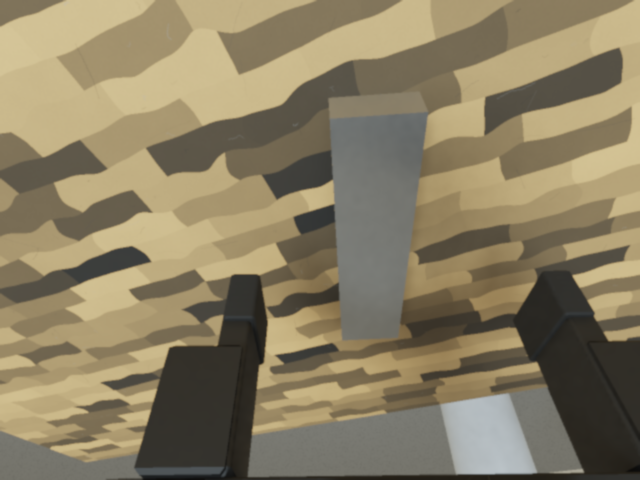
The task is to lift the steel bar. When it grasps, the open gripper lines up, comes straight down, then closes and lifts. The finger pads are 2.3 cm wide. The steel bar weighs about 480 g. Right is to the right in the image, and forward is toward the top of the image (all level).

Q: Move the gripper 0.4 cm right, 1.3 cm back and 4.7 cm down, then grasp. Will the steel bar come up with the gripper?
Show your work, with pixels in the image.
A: Open fingertips: [287, 226] and [479, 225]
Their height above the table: 1.1 cm
Way in: clear.
The fingers overlap it by 0.3 cm from their tips.
Width at the pads: 3.1 cm
Once gripped, the pads press on it head-on.
Weight: about 480 g
Center of mass: [371, 246], 1.6 cm horizontally from the middle of where it's gripped
The pads can hold that.
Answer: Yes.

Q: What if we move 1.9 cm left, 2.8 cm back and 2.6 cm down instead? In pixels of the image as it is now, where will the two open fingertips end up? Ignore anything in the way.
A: [229, 288] and [427, 286]

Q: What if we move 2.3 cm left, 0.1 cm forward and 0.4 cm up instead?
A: [186, 310] and [455, 307]

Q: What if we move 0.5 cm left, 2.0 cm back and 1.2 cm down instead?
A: [258, 307] and [478, 305]

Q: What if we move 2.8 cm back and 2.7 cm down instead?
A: [277, 288] and [474, 285]

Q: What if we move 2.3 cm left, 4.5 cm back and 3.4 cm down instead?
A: [230, 299] and [409, 297]

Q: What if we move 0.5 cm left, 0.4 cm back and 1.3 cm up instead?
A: [244, 344] and [519, 341]
